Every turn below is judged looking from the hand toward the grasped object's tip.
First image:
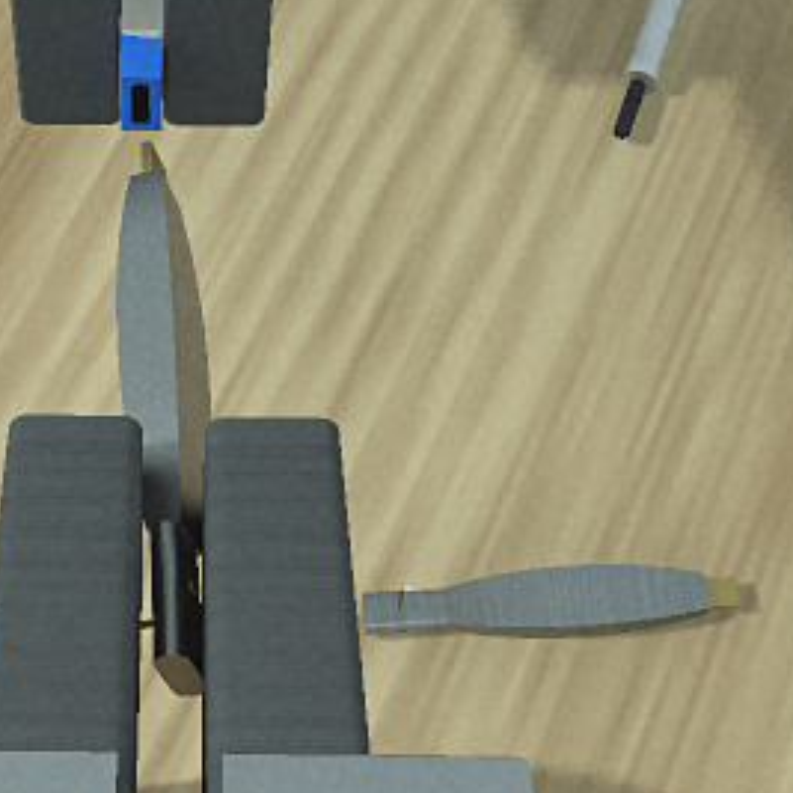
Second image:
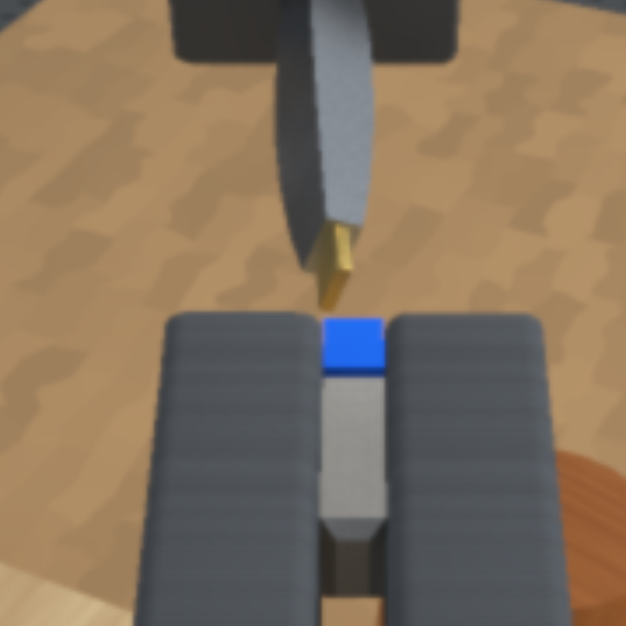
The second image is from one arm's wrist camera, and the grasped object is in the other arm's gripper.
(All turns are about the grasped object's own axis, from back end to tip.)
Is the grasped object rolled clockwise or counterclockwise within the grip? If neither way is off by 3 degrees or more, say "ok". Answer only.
Counterclockwise
